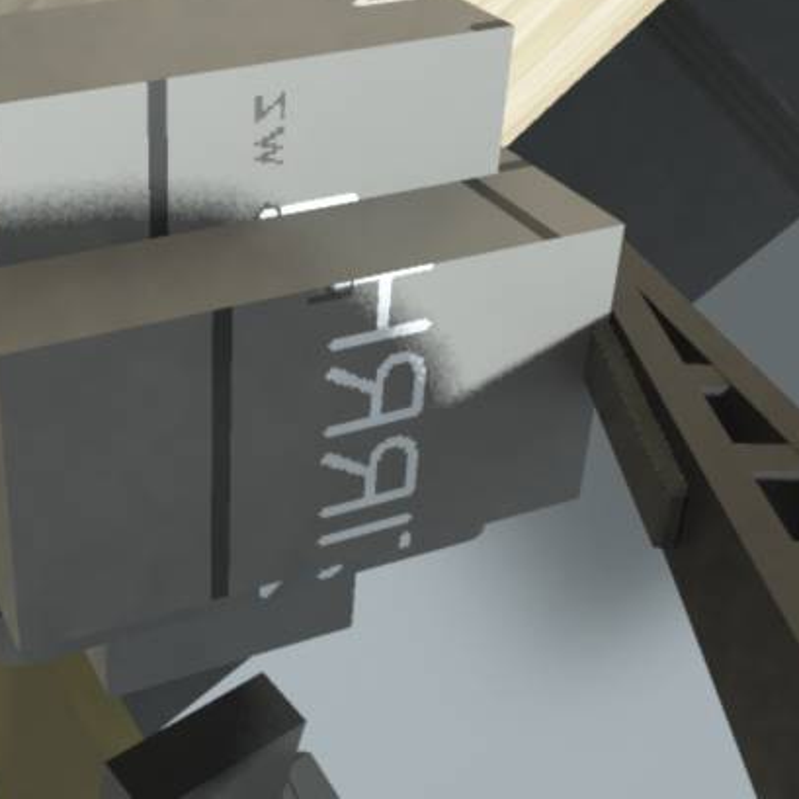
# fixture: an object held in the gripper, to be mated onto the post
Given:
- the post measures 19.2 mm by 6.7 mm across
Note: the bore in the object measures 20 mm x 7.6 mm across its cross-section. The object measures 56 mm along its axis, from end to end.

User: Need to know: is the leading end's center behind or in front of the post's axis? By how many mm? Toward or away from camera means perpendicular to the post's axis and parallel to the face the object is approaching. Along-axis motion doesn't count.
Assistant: Behind, 4.1 mm

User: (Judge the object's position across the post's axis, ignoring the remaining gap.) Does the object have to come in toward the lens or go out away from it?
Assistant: in

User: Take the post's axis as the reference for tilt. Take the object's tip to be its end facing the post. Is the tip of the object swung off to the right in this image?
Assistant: Yes.

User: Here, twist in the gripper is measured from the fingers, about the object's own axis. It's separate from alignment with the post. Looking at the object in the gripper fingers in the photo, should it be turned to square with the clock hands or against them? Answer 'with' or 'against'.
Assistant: with

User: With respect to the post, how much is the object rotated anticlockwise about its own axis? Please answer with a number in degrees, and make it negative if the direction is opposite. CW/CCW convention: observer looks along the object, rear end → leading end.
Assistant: -15

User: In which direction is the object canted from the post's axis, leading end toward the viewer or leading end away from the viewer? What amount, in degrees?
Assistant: Toward, 9 degrees

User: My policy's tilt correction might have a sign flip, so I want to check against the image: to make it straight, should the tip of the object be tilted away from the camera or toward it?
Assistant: The tip should be tilted away from the camera.

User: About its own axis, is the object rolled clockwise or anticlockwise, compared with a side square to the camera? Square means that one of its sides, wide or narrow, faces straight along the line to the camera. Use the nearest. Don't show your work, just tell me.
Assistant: Anticlockwise

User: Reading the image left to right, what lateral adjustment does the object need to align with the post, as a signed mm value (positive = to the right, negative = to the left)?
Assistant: +2.3 mm
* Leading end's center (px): (210, 623)
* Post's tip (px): (207, 741)
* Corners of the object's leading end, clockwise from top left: (67, 618), (299, 554), (355, 628), (109, 701)
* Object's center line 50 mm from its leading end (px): (214, 105)
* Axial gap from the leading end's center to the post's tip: 11.9 mm
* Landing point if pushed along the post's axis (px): (193, 699)
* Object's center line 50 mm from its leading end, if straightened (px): (313, 170)
